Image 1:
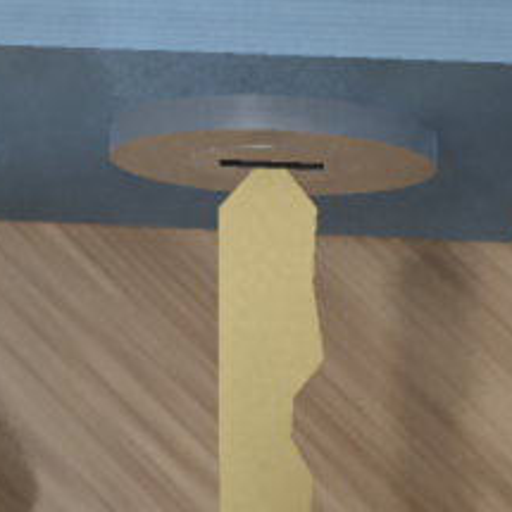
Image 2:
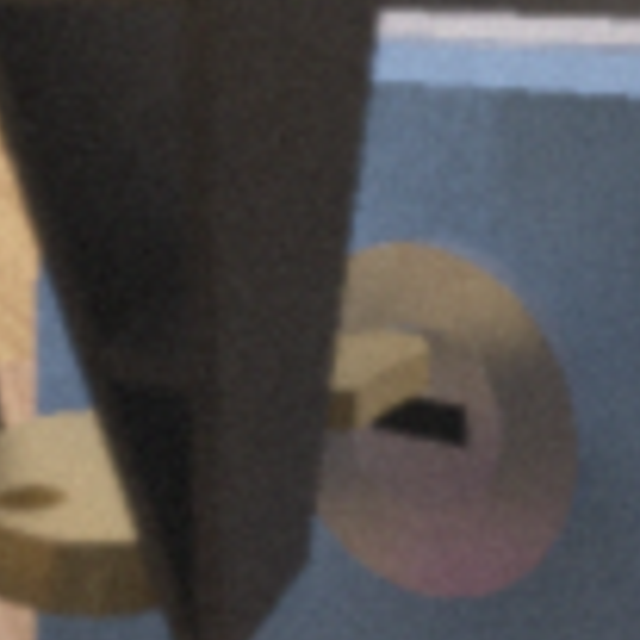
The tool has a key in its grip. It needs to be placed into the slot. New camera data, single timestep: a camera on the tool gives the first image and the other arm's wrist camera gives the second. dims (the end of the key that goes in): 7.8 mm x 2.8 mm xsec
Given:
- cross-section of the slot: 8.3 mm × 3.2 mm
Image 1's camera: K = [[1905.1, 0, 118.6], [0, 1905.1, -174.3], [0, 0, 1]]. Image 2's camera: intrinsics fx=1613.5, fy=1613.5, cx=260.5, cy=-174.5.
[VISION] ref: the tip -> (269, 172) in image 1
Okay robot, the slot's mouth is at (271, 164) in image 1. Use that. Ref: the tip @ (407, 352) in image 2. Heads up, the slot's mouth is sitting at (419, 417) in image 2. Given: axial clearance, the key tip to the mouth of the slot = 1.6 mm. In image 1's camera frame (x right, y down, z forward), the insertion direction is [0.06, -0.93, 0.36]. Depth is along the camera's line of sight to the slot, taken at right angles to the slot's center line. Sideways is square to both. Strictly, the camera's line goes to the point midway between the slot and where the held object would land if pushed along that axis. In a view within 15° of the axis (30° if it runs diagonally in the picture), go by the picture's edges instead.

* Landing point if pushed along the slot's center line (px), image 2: (417, 348)
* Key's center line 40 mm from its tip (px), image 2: (59, 520)
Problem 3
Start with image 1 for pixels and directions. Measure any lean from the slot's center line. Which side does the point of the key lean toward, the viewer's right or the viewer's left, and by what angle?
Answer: The viewer's left, 2°
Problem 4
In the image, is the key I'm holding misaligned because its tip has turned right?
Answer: No
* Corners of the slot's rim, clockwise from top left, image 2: (372, 387), (467, 405), (468, 449), (372, 429)
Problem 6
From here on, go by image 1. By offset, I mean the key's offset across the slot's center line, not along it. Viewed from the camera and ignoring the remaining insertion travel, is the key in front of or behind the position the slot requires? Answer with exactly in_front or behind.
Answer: in_front
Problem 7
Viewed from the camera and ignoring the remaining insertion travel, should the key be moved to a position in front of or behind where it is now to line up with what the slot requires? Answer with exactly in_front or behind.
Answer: behind
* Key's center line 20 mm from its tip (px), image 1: (273, 446)
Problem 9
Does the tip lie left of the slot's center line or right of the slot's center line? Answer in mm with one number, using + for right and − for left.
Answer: 0
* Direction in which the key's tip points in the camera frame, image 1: [0.02, -0.93, 0.36]
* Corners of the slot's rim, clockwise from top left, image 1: (219, 158), (324, 162), (323, 170), (220, 166)
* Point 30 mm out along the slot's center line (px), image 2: (170, 543)
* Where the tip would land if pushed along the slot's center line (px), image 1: (270, 151)
